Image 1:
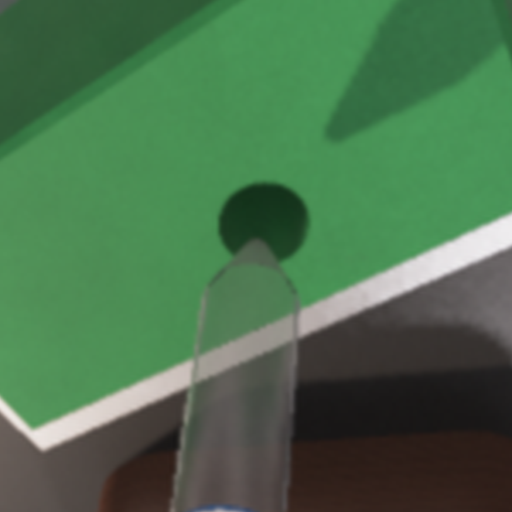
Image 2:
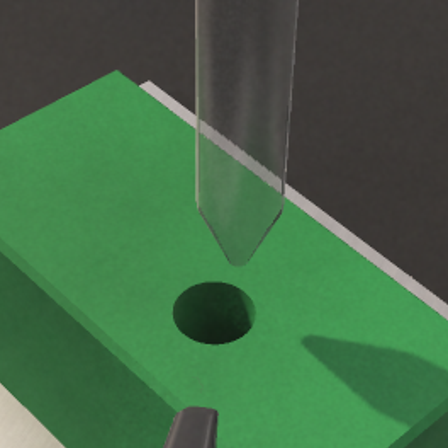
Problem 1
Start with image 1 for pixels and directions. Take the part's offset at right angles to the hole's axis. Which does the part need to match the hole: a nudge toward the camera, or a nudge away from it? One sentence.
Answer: It needs a nudge away from the camera.

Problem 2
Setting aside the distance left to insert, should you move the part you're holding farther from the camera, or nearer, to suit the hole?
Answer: Farther

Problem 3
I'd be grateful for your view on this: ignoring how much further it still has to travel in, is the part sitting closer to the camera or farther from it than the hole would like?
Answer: closer

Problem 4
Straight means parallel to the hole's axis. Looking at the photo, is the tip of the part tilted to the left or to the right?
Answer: To the right.

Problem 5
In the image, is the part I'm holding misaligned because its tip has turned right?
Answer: Yes

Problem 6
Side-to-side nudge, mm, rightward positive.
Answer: 0.8 mm

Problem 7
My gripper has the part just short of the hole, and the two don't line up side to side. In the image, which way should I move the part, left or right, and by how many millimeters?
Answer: Right, 0.8 mm
